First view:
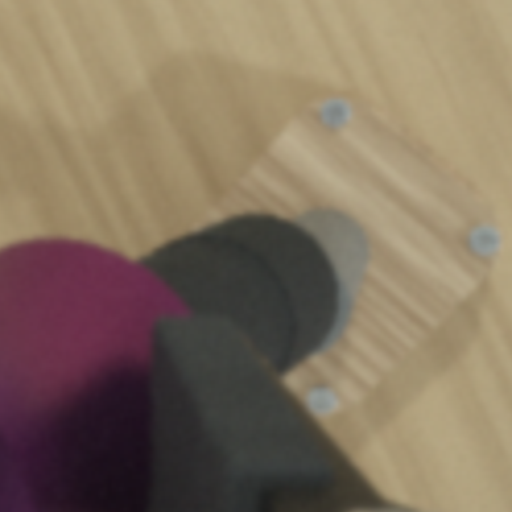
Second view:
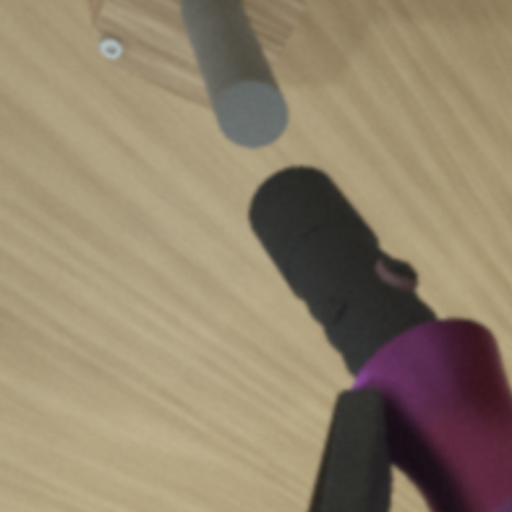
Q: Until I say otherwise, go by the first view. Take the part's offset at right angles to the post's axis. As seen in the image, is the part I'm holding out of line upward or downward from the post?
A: upward

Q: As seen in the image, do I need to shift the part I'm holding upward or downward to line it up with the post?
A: downward

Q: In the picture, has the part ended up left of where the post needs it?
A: Yes

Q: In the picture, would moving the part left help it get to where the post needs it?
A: No

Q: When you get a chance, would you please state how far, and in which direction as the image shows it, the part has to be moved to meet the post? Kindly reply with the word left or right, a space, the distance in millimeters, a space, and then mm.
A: right 2 mm

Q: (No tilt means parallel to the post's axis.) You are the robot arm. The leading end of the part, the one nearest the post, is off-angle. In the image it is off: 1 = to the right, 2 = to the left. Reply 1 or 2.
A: 1

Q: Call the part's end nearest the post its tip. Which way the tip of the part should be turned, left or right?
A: It should be turned to the left.

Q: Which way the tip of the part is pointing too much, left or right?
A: It points too much to the right.
